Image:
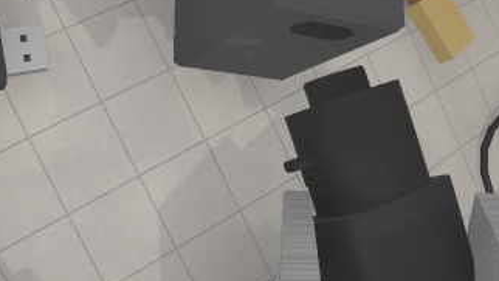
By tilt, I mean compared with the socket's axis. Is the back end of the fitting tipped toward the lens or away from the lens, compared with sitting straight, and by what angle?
Away from the lens, 12°
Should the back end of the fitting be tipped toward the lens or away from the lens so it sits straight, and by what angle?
Toward the lens, 12°
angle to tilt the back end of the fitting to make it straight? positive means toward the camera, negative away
+12°
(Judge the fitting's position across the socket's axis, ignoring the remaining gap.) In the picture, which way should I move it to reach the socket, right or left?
left
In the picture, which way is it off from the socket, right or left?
right
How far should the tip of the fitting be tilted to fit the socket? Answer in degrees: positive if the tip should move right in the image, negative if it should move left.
+18°
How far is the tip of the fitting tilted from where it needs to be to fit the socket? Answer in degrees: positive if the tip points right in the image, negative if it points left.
-18°
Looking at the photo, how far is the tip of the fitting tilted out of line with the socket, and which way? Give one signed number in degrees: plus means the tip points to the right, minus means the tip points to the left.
-18°
